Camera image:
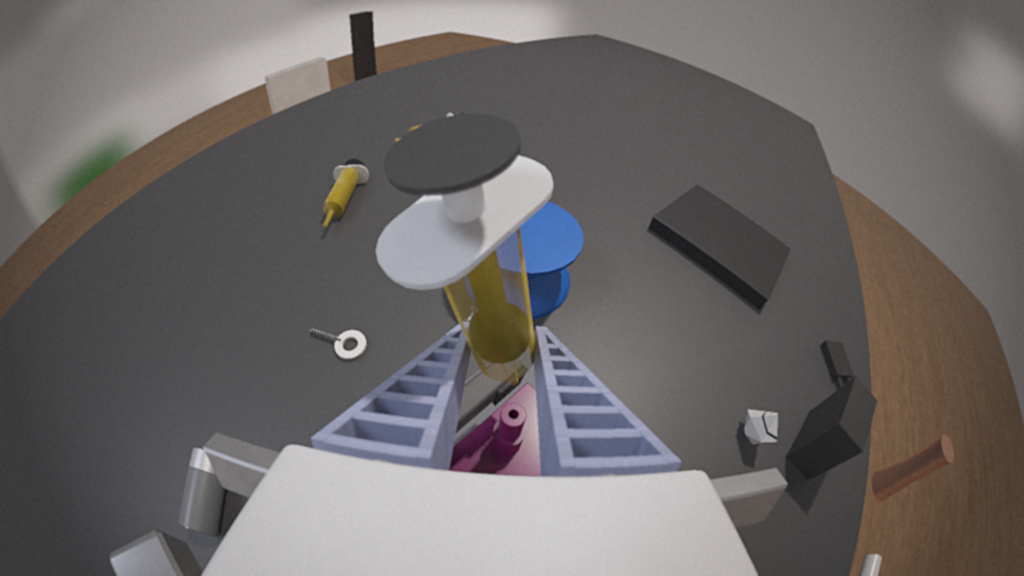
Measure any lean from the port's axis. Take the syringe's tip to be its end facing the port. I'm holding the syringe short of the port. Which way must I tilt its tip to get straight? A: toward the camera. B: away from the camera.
A

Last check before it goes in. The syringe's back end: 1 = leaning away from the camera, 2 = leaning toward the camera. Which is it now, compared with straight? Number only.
2

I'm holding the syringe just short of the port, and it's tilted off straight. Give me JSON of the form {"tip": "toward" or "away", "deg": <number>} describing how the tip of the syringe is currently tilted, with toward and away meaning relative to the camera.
{"tip": "away", "deg": 7}

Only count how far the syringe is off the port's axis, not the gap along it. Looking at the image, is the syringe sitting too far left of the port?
Yes

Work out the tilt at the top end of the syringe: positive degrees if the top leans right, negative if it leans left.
-10°

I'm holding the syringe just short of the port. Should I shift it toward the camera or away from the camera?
I should shift it toward the camera.

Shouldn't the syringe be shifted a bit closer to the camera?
Yes

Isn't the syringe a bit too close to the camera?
No
